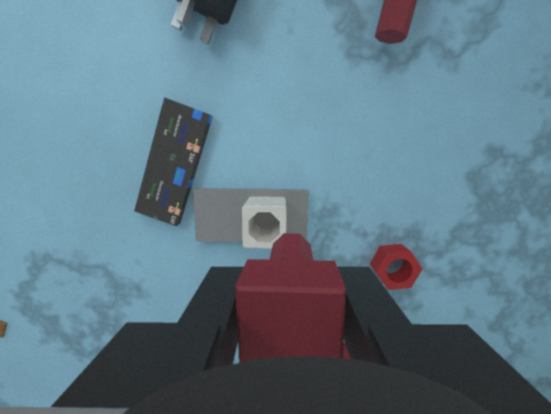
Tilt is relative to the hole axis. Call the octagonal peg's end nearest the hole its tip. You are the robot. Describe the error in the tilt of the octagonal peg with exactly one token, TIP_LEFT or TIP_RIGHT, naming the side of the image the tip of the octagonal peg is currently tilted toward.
TIP_RIGHT
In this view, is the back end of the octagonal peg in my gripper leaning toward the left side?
Yes
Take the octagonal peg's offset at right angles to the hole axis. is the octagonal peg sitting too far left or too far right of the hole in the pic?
too far right
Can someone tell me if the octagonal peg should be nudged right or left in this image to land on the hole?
It should be nudged left.
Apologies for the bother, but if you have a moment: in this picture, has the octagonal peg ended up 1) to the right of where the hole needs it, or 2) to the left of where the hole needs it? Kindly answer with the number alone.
1
